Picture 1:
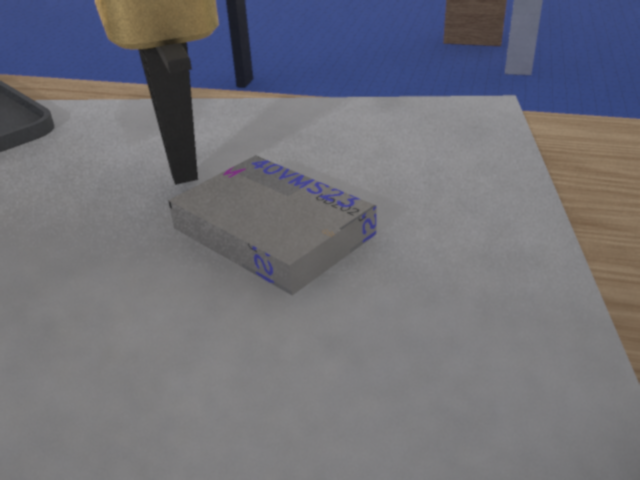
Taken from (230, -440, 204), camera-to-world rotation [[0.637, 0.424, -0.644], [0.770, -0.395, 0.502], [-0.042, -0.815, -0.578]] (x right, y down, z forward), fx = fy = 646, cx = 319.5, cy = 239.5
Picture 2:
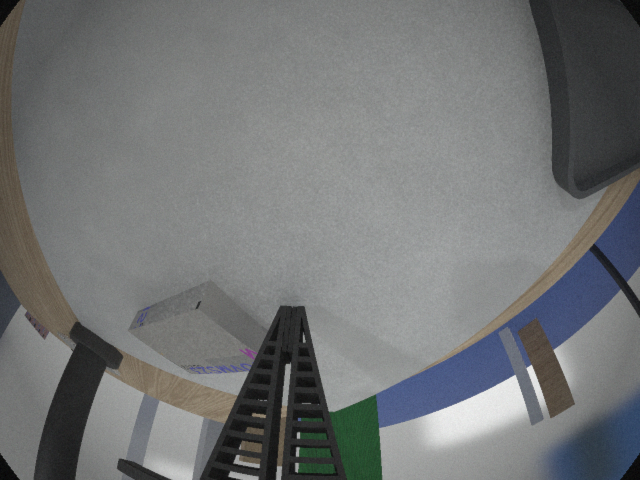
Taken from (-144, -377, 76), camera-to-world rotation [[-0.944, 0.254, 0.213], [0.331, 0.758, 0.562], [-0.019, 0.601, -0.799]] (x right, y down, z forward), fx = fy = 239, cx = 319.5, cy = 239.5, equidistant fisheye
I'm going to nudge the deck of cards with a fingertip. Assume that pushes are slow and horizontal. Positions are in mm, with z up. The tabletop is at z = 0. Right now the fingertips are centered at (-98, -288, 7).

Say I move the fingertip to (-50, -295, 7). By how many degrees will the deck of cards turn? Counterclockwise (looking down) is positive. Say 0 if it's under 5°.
11

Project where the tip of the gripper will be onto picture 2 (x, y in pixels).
(213, 317)

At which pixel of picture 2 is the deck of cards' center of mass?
(197, 339)
